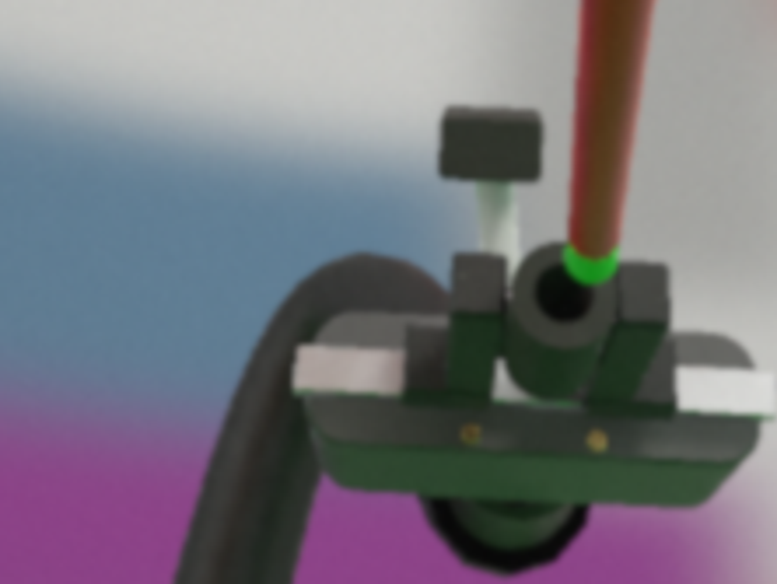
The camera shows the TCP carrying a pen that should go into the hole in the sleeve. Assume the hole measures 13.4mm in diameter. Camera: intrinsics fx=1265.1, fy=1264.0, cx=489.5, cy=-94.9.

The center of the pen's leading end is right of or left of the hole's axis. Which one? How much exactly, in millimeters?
3.5 mm right
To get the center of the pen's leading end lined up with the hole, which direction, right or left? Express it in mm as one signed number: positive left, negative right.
3.5
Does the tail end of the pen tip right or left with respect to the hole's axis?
left
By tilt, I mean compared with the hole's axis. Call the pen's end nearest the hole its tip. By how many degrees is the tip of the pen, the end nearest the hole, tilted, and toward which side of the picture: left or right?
4° to the right
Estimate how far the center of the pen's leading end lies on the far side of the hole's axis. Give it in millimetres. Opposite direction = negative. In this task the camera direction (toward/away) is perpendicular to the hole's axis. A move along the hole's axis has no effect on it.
3.8
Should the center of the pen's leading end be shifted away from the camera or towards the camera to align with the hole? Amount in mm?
3.8 mm towards
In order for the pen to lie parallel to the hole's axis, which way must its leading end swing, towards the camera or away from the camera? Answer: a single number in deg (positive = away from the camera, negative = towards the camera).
-2
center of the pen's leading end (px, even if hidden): (591, 259)
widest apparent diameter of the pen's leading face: 42 px
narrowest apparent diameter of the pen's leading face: 40 px
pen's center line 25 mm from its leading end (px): (595, 214)
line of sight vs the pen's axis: 20°
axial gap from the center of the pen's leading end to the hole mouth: 13.5 mm
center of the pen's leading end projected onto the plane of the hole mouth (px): (584, 281)
